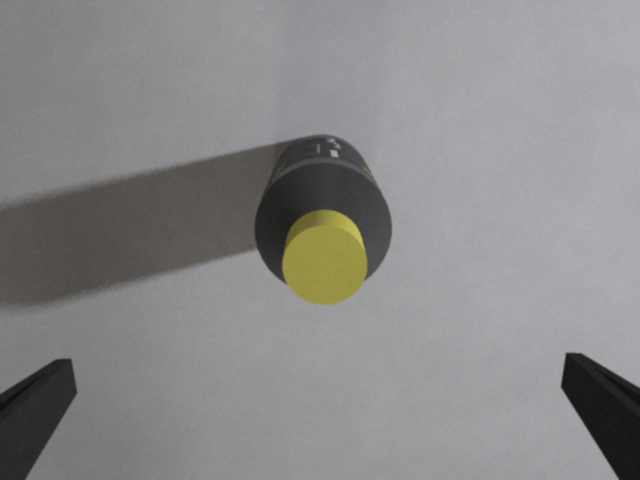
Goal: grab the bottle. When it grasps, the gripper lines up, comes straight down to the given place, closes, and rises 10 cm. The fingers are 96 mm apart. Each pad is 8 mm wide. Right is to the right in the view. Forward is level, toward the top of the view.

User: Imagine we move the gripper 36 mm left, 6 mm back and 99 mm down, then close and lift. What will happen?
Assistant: A finger hits the bottle on the way in.

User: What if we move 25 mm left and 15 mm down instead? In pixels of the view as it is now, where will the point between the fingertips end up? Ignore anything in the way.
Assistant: [205, 337]

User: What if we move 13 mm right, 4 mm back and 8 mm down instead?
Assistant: [379, 371]

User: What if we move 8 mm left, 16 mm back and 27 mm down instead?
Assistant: [286, 368]

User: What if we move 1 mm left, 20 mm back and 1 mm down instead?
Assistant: [312, 456]

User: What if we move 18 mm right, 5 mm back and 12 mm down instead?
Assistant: [401, 361]

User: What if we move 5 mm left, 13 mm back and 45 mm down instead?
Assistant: [300, 327]
